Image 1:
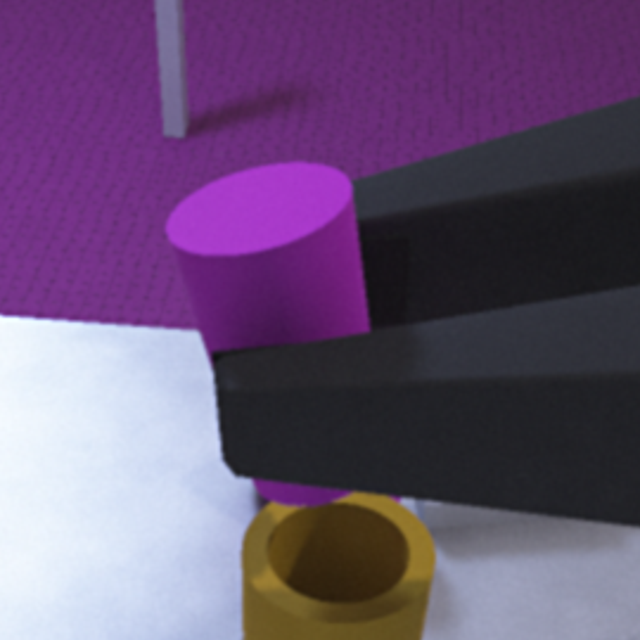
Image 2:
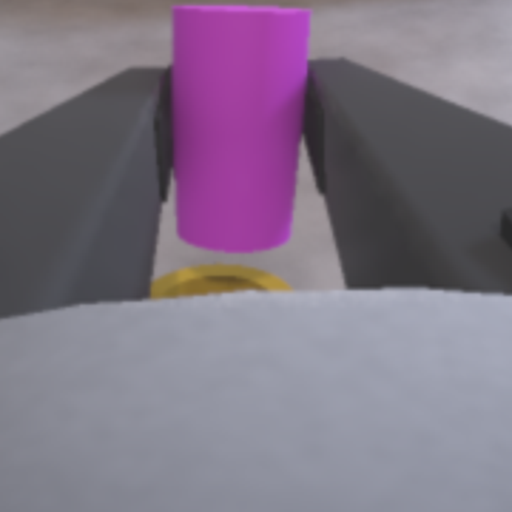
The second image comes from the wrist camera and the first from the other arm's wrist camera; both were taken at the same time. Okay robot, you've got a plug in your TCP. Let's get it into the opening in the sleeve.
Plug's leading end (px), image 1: (315, 463)
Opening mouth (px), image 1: (338, 550)
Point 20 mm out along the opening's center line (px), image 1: (346, 448)
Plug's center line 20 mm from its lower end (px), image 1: (288, 343)
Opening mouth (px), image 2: (214, 310)
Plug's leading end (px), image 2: (233, 232)
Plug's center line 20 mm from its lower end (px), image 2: (237, 120)
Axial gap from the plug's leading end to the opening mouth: 14.2 mm
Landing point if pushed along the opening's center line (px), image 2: (237, 297)
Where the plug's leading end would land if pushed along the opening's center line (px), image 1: (312, 533)
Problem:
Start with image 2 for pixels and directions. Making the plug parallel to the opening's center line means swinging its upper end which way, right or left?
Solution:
Left
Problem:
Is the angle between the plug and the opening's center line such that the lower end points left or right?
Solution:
Left
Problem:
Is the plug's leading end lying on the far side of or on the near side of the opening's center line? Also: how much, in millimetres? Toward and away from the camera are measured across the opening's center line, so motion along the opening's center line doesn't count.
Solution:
3.4 mm to the far side
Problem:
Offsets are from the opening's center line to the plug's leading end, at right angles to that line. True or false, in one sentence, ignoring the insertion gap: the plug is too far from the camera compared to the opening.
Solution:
True, it is too far from the camera.
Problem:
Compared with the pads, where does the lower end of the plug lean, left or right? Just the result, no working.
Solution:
Left
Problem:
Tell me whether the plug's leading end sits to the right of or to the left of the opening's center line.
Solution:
Right
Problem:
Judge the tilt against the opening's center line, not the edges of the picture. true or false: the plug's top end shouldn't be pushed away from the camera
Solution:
true
